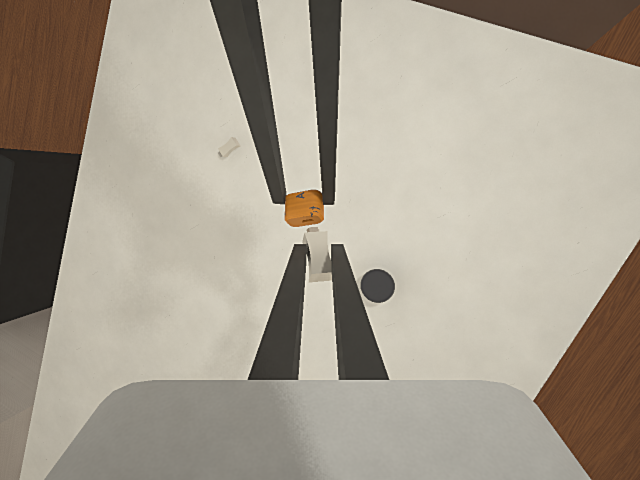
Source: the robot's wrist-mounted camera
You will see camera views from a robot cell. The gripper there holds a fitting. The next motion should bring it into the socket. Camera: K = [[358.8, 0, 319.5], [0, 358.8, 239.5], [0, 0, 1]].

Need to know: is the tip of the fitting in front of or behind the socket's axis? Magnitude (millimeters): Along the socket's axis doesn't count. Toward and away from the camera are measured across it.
Behind, 3 mm
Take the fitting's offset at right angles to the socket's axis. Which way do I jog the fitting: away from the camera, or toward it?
toward
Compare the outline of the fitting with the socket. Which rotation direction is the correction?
Counterclockwise
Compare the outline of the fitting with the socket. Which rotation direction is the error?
Clockwise
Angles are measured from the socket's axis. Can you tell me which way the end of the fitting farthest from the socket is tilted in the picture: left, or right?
Right
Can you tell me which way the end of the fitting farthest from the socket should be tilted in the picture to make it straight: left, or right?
Left
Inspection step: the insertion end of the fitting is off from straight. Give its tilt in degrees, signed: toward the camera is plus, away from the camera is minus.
-4°
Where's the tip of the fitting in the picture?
[313, 228]
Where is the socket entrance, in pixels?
[307, 220]
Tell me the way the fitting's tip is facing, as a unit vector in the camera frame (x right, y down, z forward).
[-0.16, -0.86, 0.48]
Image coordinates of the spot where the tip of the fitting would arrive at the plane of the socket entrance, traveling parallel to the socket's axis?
[313, 223]
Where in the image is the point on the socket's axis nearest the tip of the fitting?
[307, 225]
